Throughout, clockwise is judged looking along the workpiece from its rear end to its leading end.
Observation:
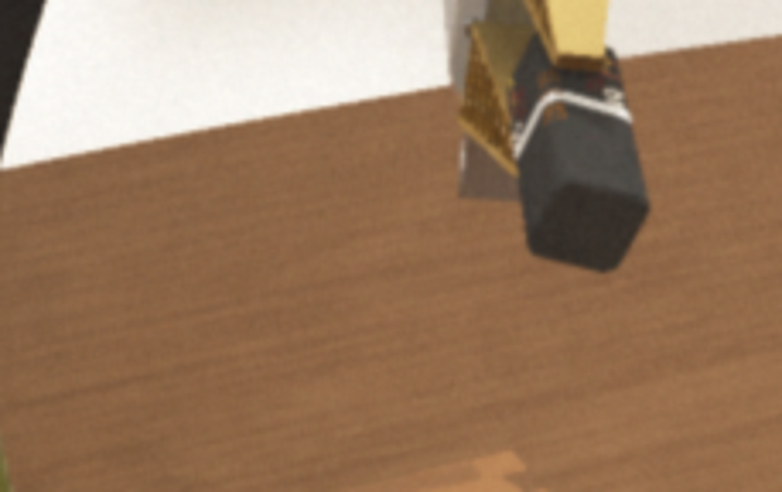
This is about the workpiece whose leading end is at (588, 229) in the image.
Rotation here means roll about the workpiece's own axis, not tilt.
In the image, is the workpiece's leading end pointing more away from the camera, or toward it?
Toward
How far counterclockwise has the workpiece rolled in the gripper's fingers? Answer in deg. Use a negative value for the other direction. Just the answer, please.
14
